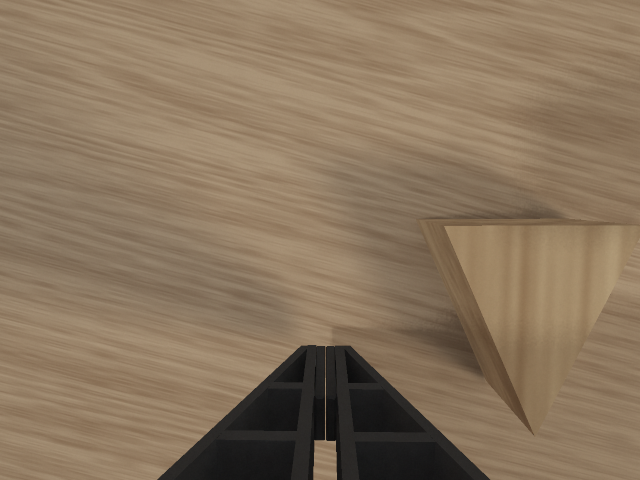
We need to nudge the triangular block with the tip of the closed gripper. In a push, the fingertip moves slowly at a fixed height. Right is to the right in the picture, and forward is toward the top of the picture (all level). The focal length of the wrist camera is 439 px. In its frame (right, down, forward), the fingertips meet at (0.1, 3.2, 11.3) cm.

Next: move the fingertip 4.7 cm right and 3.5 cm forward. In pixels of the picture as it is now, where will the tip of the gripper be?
(513, 227)

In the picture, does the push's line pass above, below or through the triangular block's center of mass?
Above it

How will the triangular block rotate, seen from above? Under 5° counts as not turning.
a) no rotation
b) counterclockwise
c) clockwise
c

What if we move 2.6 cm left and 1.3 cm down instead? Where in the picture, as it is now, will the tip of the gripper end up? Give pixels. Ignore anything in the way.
(235, 347)

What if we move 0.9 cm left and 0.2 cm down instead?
(292, 361)

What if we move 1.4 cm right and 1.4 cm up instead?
(385, 386)

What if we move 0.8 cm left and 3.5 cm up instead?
(283, 436)
